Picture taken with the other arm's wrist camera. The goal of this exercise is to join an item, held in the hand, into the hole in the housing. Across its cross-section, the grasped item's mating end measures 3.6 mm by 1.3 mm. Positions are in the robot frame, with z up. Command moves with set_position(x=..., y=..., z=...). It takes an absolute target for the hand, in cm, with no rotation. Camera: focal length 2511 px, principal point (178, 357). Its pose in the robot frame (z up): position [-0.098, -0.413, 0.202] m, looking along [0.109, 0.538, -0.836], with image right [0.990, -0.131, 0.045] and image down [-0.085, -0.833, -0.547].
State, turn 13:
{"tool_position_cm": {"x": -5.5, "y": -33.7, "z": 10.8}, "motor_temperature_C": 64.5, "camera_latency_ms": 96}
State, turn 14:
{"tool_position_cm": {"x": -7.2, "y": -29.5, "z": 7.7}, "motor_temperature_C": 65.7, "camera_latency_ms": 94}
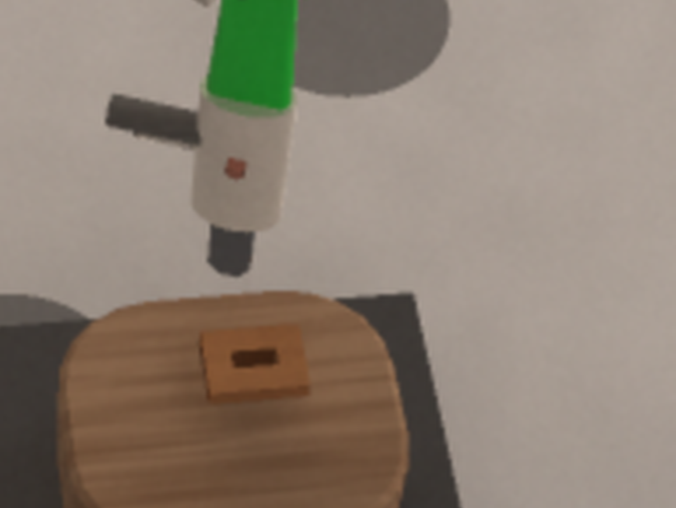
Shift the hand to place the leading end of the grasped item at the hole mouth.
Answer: set_position(x=-6.9, y=-29.6, z=6.6)

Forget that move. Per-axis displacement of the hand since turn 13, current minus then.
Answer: {"x": -1.7, "y": 4.2, "z": -3.1}
